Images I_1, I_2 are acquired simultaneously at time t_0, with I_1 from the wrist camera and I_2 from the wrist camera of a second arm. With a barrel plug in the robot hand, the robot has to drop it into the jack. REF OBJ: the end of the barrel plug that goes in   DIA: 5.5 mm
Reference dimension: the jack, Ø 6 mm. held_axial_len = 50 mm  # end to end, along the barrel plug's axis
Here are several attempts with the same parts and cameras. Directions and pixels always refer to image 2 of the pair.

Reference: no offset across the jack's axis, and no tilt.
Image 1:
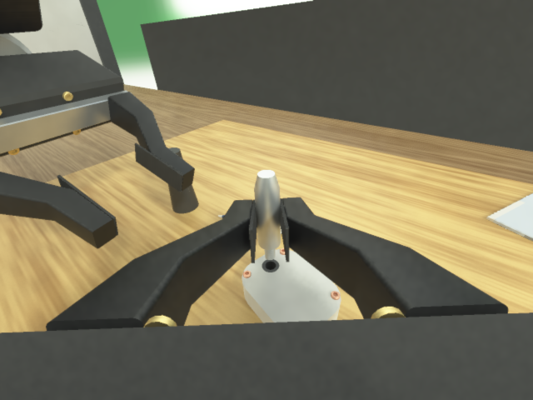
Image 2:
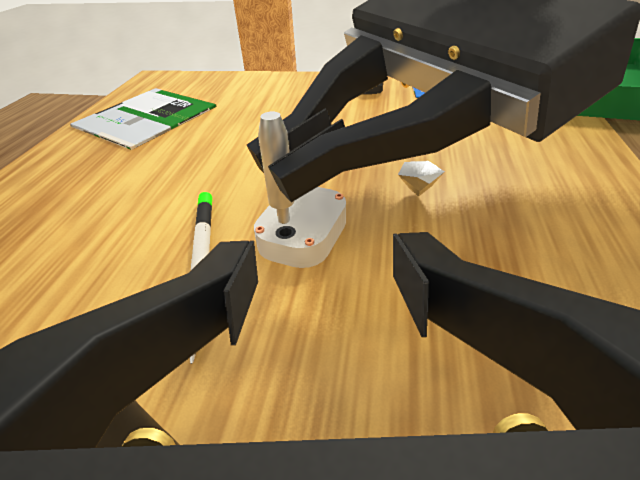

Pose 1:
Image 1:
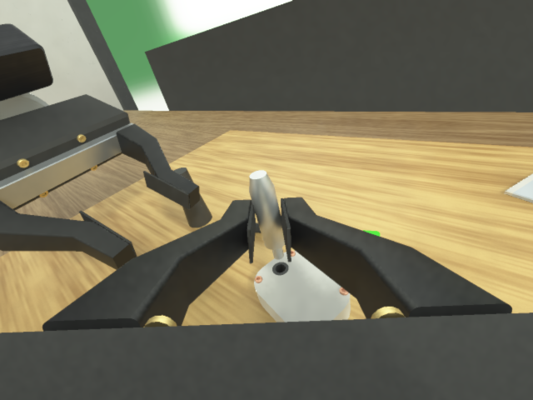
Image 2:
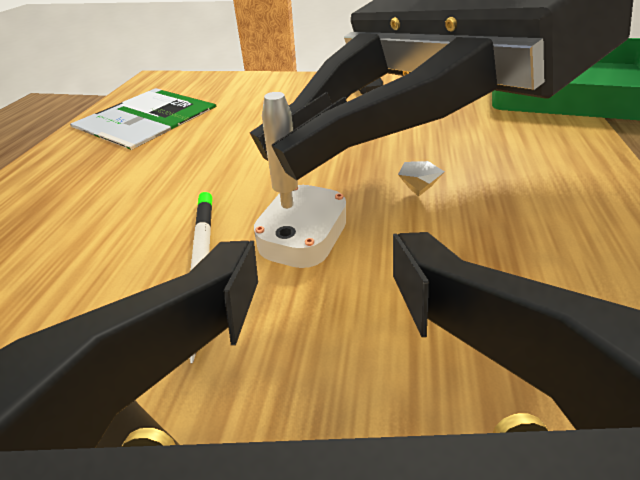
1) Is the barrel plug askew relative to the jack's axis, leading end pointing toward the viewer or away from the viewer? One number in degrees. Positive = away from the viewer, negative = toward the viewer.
0
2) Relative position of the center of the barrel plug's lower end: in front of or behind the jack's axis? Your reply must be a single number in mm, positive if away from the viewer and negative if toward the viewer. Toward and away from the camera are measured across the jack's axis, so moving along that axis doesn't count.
2.4
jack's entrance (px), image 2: [285, 232]

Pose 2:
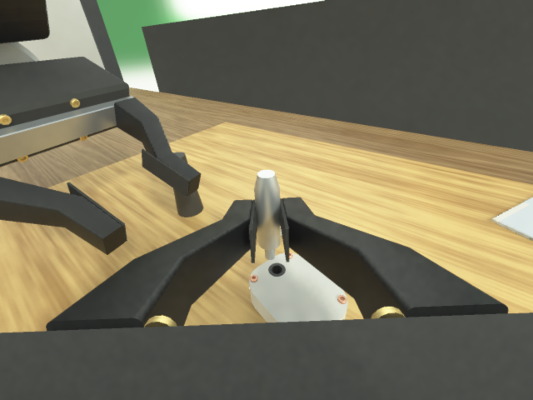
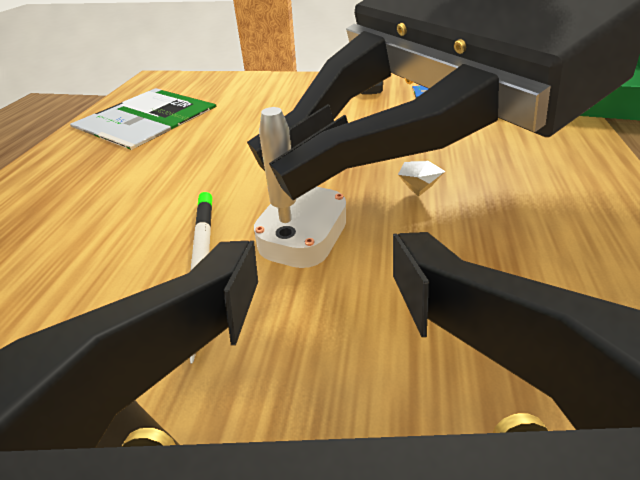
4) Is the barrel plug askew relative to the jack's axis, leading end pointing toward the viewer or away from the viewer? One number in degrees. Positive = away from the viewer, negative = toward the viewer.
0
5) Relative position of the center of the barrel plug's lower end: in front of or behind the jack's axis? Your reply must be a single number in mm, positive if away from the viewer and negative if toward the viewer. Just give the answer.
-3.3
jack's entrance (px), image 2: [285, 232]
